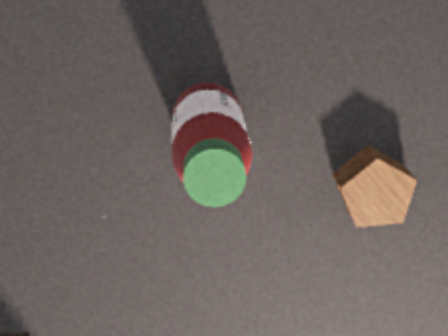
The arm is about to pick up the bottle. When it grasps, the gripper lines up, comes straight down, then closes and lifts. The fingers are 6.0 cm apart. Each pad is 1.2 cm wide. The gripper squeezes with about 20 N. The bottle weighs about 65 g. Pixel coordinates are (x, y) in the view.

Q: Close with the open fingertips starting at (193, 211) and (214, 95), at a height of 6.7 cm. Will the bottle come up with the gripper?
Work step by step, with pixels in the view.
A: Way in: clear.
The fingers overlap it by 2.2 cm from their tips.
Width at the pads: 3.3 cm
Once gripped, the pads press on it about 25° from head-on.
Weight: about 65 g
Center of mass: (210, 140), 0.5 cm horizontally from the middle of where it's gripped
The pads can hold that.
Answer: Yes.
